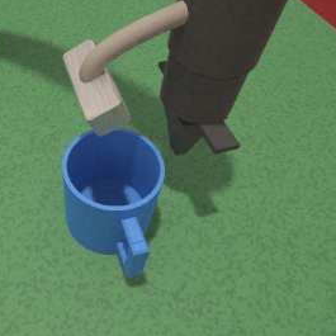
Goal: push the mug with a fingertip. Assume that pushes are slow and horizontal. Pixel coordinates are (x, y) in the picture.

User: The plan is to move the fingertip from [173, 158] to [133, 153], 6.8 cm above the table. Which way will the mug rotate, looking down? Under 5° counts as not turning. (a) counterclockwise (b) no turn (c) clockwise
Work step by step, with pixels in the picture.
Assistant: In the picture, it goes mostly left.
The center of mass is at [111, 201]. Projected to the push's height, it's at [114, 179].
The push's line passes above the center of mass.
Pushing left, above the center of mass, turns it counterclockwise.
Answer: a
